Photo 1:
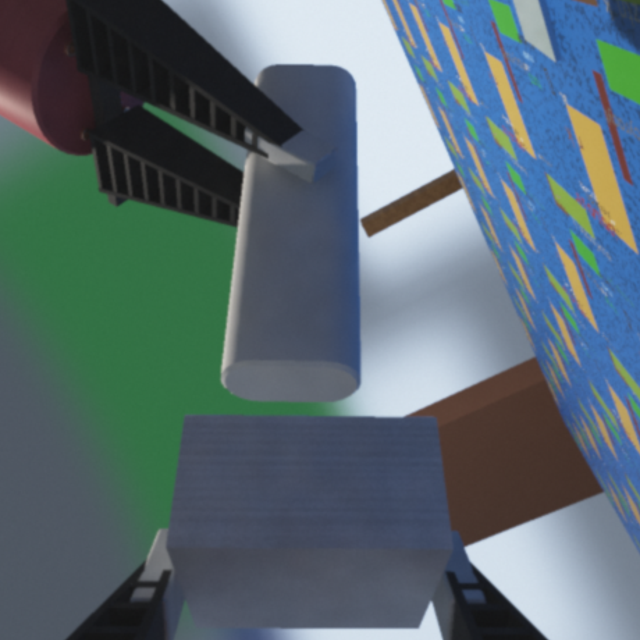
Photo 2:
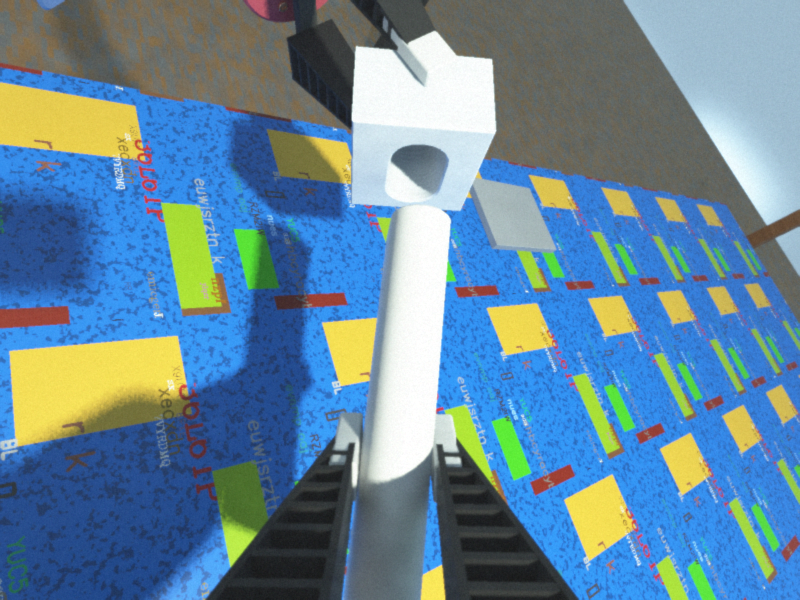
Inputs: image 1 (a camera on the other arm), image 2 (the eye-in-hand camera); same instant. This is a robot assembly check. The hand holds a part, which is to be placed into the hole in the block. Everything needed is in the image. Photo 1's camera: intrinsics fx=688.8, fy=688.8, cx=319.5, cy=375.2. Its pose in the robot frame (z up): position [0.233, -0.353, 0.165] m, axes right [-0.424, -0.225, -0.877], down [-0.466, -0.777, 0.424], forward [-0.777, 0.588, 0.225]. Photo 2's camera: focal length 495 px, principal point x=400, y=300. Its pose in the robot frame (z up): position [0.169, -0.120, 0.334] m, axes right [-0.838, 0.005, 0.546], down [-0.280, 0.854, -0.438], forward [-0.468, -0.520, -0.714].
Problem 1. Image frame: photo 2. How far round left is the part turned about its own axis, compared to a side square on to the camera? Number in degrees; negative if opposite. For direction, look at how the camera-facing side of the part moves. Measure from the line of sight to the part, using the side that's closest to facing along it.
-6
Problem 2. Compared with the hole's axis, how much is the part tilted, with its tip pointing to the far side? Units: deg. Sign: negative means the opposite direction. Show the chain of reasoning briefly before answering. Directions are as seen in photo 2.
If it were straight, the part would be seen about 63° from end-on
It's seen about 64° from end-on
Its rear end leans 64 - 63 = 1° to the far side, so its tip points to the near side
=> -1
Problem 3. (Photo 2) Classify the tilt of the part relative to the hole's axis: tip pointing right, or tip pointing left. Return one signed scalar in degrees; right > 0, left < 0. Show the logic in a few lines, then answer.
Tip at x=417, y=228
50 mm back along its center line: x=403, y=360
If it were straight, that would be at x=416, y=360
The difference has a component of 12.4 px left
At about 2.93 px/mm, that's 12.4 / 2.93 = 4.2 mm
Its rear end leans asin(4.2 / 50) = 5° that way, so its tip points right
=> 5
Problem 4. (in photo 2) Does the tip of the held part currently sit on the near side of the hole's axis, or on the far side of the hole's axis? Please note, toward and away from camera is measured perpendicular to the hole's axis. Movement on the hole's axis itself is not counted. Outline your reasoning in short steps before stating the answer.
Photo 2: tip at x=417, y=228, hole at x=415, y=176
Photo 1: tip at x=290, y=384, hole at x=318, y=471
Let g be the gap along the axis, d the offset away from photo 2's camera, and s the offset to the right in photo 2
s ≈ 0.8 mm
In photo 2 it looks 19.0 mm out along the axis: 0.84 g + 0.54 d = 19.0
In photo 1 it looks -7.8 mm across the axis (right is positive): 0.99 d - 0.15 s = -7.8
Solving: g = 27.6 mm, d = -7.8 mm
=> near side
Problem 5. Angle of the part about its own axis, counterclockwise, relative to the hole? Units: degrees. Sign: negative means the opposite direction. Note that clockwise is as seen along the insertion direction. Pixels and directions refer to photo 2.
-1
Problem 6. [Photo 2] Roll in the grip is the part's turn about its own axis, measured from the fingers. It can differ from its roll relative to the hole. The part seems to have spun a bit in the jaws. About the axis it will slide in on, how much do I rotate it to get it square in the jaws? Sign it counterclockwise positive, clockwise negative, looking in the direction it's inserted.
6°
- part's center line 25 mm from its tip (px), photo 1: x=294, y=314
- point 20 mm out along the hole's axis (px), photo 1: x=318, y=407
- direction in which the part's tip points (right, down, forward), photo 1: [-0.02, 0.84, -0.54]
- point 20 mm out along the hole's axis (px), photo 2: x=415, y=220
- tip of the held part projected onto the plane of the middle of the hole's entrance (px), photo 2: x=417, y=165
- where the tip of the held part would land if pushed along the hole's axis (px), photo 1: x=288, y=470
